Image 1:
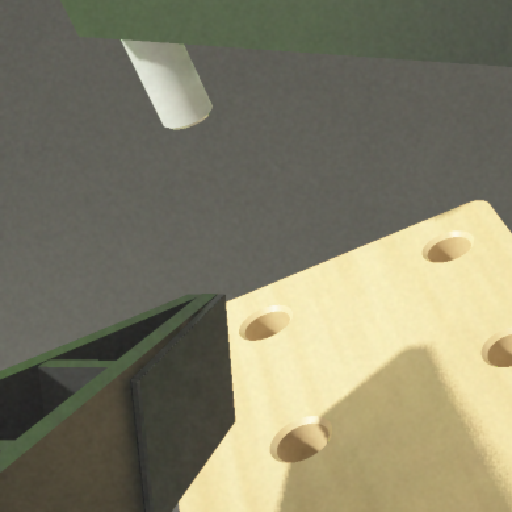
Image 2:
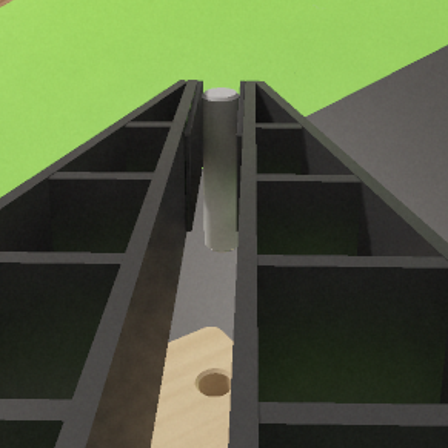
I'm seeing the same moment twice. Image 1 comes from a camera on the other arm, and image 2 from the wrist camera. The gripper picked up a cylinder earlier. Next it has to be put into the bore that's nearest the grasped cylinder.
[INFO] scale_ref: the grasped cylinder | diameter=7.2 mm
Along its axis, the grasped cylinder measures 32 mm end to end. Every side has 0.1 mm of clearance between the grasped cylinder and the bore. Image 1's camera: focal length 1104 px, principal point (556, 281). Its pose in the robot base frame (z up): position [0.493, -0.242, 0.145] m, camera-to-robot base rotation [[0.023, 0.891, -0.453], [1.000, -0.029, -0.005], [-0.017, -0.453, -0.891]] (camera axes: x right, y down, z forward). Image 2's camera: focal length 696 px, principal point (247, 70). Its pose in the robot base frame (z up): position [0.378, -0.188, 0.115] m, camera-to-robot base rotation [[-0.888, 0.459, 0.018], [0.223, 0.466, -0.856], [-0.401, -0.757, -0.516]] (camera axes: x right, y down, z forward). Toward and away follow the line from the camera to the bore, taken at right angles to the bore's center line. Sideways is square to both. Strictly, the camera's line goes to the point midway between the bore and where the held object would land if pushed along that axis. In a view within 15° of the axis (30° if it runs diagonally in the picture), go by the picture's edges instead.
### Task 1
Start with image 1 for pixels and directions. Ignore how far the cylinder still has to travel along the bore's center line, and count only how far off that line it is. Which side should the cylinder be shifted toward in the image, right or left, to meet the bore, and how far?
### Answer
Left, 2.9 mm
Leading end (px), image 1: (189, 118)
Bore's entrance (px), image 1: (265, 322)
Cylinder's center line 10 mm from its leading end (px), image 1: (158, 53)
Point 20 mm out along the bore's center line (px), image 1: (214, 218)
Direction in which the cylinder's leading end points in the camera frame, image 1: [0.23, 0.78, 0.58]
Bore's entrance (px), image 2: (215, 382)
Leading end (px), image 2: (222, 244)
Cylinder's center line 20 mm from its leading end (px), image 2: (221, 153)
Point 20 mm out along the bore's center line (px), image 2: (214, 303)
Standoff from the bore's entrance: 35.6 mm
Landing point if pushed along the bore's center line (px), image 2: (222, 389)
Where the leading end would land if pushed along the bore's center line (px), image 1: (282, 314)
